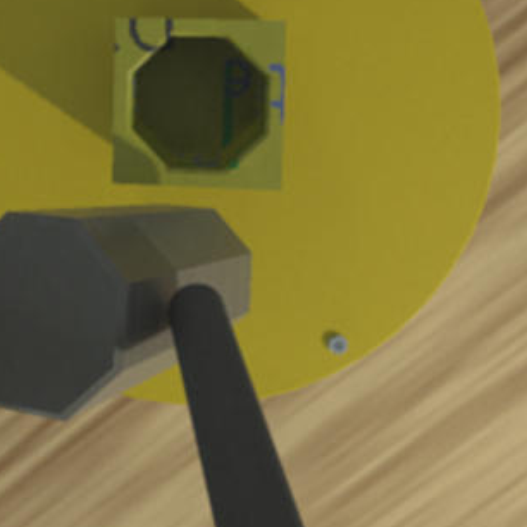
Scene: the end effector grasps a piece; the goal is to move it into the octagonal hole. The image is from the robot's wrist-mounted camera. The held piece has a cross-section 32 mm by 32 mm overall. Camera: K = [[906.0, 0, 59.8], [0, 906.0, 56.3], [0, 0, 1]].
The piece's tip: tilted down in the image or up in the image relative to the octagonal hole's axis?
Down
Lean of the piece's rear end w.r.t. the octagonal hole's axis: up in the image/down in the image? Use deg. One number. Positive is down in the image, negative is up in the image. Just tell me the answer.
-8.7
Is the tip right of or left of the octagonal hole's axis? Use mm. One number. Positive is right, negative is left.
-2.7
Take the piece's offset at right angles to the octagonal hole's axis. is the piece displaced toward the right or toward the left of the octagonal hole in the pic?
toward the left
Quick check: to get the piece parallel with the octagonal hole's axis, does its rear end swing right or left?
Right
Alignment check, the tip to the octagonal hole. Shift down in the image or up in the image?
Up
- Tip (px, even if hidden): (185, 273)
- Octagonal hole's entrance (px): (197, 103)
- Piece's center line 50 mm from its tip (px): (100, 296)
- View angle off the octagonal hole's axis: 4.6°
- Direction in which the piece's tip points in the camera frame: [0.45, 0.13, 0.89]
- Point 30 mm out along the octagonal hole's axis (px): (199, 114)
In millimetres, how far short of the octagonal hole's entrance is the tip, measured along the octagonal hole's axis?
Hard to tell when looking along the axis: about 0 to 17 mm. A look from the side would settle it.
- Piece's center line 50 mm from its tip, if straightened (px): (186, 346)
